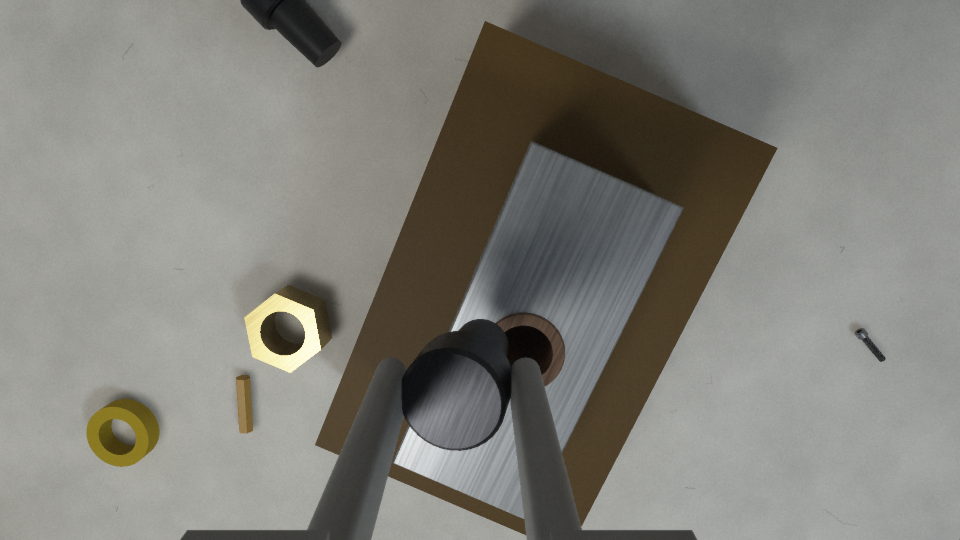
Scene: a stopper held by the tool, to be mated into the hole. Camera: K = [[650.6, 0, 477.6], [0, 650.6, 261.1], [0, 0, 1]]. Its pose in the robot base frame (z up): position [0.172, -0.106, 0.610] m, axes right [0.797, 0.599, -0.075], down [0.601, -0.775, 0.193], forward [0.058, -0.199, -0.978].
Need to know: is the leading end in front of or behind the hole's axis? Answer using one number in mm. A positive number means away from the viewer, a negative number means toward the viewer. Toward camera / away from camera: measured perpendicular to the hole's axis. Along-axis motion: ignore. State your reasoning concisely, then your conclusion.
Leading end at (481, 344), hole at (523, 353)
Gap along the axis ≈ 18.0 mm
Pushed straight in, it lands at (485, 325)
Its miss has a component of 23.3 px toward the viewer
Scale that way ≈ 3.21 px/mm
Offset = 23.3 / 3.21 = 7.3 mm
So: -7.3
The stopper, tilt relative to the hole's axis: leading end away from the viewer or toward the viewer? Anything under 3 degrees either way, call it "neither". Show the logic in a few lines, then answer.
Leading end at (481, 344)
30 mm back along its center line: (459, 386)
If it were straight, that would be at (472, 387)
The difference has a component of 1.3 px away from the viewer
At about 4.17 px/mm, that's 1.3 / 4.17 = 0.3 mm
Its tail end leans asin(0.3 / 30) = 1° that way, so its leading end points toward the viewer
So: neither
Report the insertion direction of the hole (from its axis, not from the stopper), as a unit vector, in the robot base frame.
[0.00, 0.00, -1.00]
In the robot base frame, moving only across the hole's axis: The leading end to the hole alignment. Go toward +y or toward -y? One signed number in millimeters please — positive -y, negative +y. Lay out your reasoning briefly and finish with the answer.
Move to the right ≈ 12.1 mm, along [0.85, 0.52, 0.00]
Move away from the viewer ≈ 7.3 mm, along [0.52, -0.85, 0.00]
y: 12.1 × 0.52 + 7.3 × -0.85 = 0.1 mm
So: -0.1
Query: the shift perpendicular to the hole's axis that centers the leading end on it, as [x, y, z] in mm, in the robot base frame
[14.1, 0.1, 0.0]
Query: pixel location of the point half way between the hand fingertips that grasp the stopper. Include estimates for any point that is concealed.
(458, 385)
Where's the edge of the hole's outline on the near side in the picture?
(526, 325)
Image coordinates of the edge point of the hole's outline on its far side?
(520, 380)
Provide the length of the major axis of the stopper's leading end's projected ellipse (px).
54 px
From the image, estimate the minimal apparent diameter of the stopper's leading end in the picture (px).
50 px
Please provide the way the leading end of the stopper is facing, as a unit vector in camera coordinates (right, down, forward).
[0.17, -0.19, 0.97]
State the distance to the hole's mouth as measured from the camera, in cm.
19.7 cm
